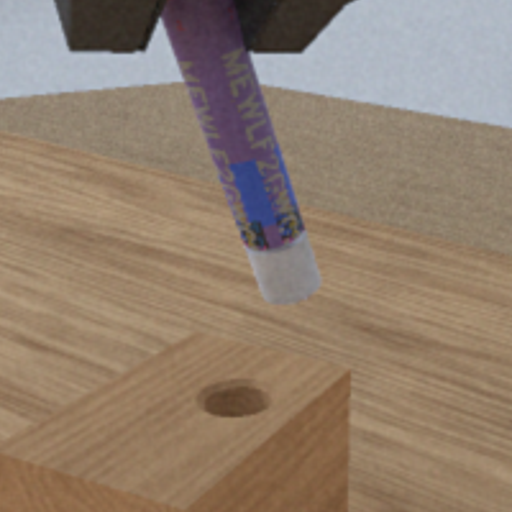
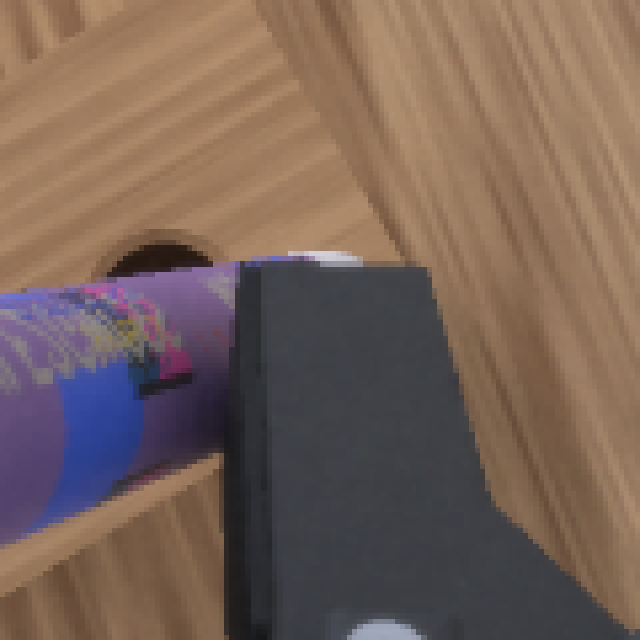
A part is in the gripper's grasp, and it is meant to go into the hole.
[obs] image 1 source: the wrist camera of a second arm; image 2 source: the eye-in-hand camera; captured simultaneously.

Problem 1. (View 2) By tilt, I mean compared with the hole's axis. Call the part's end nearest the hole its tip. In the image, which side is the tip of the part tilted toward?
Right
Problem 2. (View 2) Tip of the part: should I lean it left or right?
Left.
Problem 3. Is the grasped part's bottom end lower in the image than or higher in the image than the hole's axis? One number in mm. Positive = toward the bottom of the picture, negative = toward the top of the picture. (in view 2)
-0.7
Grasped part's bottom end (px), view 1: [293, 291]
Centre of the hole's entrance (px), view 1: [237, 397]
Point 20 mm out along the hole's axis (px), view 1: [234, 301]
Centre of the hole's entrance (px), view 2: [166, 316]
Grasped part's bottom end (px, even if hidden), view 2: [329, 323]
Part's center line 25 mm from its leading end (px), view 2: [253, 344]
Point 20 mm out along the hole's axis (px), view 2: [173, 332]
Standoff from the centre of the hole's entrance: 19.2 mm
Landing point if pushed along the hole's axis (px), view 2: [307, 309]
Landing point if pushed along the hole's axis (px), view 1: [294, 379]
